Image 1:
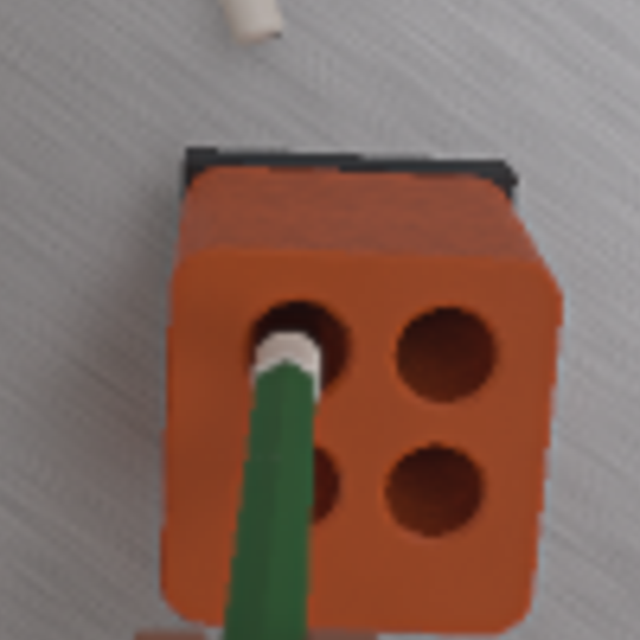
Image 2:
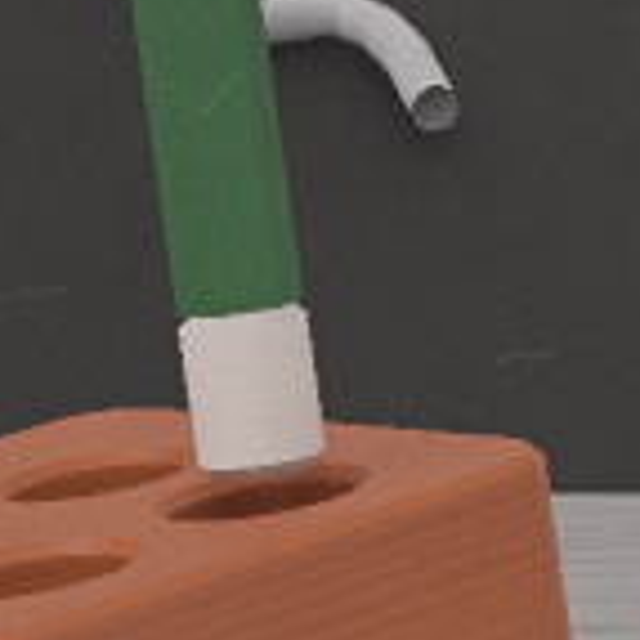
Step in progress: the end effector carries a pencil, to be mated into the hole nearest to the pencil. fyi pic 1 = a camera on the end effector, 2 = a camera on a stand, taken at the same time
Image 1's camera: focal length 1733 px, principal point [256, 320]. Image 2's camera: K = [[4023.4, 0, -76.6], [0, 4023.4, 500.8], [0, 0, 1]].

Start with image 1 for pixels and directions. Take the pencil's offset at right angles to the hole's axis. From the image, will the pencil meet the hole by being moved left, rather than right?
No

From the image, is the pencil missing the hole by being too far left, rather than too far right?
Yes

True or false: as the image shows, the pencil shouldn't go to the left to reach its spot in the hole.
True

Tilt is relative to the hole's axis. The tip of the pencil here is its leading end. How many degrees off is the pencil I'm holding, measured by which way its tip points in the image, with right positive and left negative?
2.7°

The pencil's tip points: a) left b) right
b

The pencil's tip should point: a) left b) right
a

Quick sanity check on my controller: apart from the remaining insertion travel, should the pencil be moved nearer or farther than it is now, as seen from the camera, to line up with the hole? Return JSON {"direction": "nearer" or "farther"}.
{"direction": "nearer"}

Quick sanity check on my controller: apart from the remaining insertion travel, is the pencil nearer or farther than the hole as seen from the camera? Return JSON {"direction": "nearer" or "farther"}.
{"direction": "farther"}

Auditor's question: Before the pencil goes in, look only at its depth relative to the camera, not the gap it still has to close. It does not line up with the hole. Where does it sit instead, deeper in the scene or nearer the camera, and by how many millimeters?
Deeper in the scene, 1 mm
